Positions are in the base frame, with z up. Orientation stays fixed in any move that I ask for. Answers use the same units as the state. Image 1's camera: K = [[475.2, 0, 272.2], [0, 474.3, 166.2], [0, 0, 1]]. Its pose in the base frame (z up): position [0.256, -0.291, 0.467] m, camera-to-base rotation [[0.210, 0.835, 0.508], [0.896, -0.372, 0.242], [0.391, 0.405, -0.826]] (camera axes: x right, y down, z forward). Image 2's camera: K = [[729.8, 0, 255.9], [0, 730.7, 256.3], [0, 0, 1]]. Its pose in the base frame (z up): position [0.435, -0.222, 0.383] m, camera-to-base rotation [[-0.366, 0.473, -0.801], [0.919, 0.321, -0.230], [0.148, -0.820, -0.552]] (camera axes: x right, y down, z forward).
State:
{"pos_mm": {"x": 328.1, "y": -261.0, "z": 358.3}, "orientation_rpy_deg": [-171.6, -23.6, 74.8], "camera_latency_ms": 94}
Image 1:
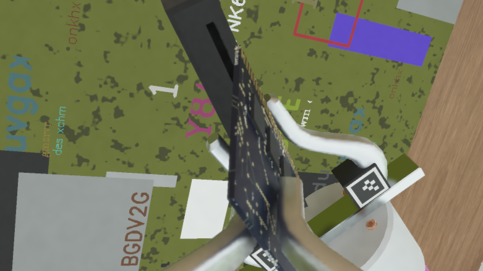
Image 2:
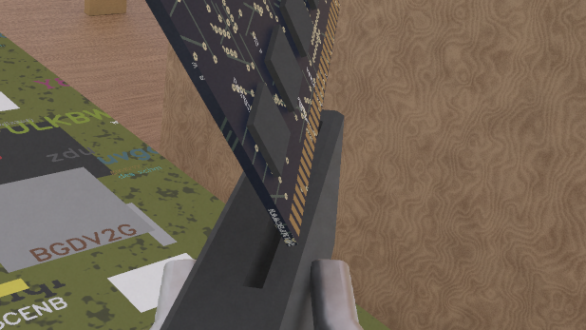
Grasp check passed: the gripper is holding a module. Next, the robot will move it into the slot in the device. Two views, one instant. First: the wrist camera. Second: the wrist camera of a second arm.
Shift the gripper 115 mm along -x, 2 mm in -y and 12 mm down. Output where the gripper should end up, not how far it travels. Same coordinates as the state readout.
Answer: {"x": 213.1, "y": -263.0, "z": 346.3}
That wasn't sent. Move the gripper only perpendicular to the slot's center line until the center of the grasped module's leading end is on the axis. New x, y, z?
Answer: {"x": 329.0, "y": -265.0, "z": 357.7}
